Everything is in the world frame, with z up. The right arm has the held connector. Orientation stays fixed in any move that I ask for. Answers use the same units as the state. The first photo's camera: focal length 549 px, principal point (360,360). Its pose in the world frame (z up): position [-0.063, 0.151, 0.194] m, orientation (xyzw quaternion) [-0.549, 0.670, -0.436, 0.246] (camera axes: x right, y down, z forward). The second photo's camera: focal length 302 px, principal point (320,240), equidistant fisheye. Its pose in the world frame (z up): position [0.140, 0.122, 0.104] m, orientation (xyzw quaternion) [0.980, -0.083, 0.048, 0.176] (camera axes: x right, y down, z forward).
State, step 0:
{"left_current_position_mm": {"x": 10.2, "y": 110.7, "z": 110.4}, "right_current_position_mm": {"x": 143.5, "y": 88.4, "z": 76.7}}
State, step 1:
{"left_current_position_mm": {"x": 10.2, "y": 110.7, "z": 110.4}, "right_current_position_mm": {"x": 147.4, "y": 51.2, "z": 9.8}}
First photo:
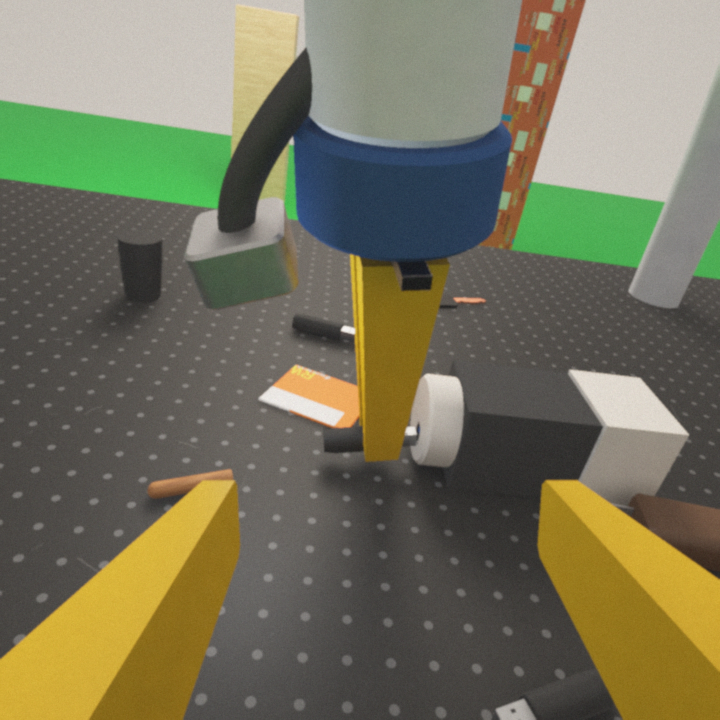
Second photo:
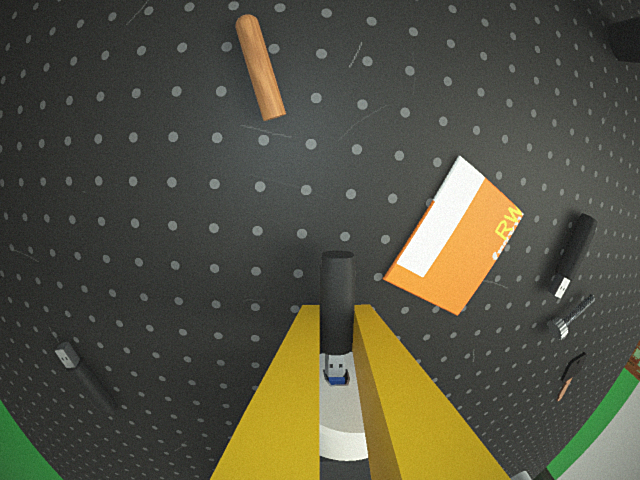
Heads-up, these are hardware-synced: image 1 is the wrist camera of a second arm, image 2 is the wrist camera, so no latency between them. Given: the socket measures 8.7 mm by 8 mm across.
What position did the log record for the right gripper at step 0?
{"x": 143.5, "y": 88.4, "z": 76.7}
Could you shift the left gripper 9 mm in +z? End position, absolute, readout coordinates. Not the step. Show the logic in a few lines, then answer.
Now at {"x": 10.2, "y": 110.7, "z": 110.4}
Move by {"x": 0.0, "y": 0.0, "z": 9.0}
x: 10.2 + 0.0 = 10.2
y: 110.7 + 0.0 = 110.7
z: 110.4 + 9.0 = 119.4
=> {"x": 10.2, "y": 110.7, "z": 119.4}
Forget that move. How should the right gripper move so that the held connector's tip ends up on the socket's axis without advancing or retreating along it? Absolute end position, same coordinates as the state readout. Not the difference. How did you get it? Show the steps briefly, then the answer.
Now at {"x": 147.4, "y": 51.2, "z": 9.8}
Move by {"x": 0.5, "y": -0.1, "z": 2.3}
x: 147.4 + 0.5 = 147.9
y: 51.2 - 0.1 = 51.1
z: 9.8 + 2.3 = 12.1
=> {"x": 147.9, "y": 51.1, "z": 12.1}
